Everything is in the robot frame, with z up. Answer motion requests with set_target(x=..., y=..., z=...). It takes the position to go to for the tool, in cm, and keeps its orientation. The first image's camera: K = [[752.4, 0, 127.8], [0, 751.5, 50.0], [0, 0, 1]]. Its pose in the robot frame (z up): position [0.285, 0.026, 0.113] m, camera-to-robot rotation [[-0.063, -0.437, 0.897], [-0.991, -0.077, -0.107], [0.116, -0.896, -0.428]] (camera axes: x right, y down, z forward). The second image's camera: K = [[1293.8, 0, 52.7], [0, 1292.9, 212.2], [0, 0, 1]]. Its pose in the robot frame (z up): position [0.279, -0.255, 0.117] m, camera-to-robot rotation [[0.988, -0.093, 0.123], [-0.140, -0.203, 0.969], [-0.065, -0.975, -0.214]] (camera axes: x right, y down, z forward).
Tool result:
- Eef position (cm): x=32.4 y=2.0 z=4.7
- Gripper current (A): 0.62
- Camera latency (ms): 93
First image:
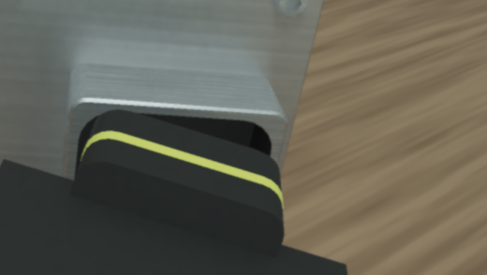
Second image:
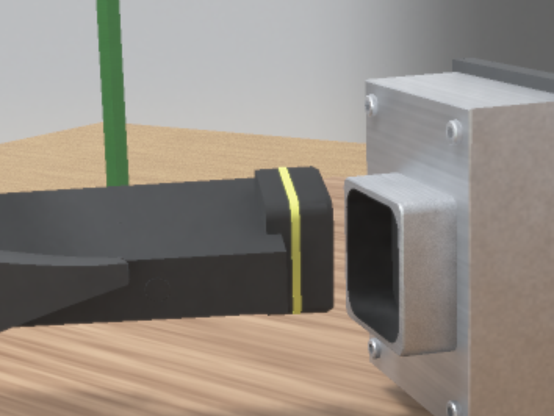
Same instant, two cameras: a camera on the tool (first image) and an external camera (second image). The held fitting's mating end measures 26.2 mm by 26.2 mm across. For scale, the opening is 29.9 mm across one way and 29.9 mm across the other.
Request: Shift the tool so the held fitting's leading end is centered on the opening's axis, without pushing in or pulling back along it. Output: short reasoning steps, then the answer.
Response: Now at x=32.4 y=2.0 z=4.7
Move by x=0.0 y=-0.2 z=-0.6
x: 32.4 + 0.0 = 32.4
y: 2.0 - 0.2 = 1.8
z: 4.7 - 0.6 = 4.1
Final answer: set_target(x=32.4, y=1.8, z=4.1)
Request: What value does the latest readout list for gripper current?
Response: 0.62 A
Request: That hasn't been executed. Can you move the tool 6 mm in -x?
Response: set_target(x=31.8, y=2.0, z=4.7)
